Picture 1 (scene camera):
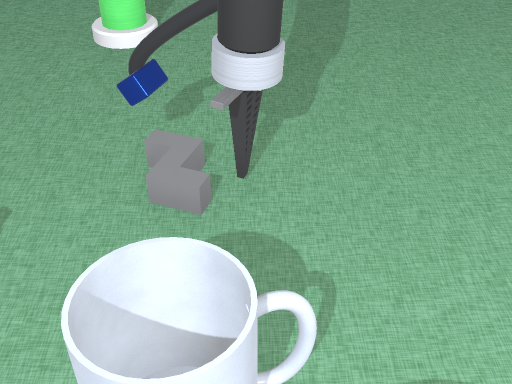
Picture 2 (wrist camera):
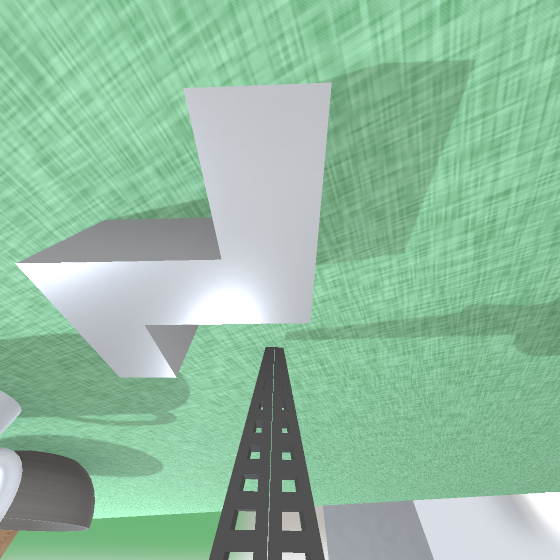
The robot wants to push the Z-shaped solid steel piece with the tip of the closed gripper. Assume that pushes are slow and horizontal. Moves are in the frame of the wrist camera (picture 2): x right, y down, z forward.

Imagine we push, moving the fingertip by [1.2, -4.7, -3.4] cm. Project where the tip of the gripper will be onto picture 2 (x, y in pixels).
[306, 246]

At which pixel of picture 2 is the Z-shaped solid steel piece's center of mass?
[197, 266]

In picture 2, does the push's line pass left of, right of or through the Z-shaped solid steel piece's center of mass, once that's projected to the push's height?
Right of it

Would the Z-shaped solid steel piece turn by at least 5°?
Yes

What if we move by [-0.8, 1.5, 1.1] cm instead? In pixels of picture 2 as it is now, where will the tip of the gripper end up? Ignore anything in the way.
[260, 370]

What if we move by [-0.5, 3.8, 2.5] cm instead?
[267, 398]

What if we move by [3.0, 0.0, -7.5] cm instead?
[480, 545]
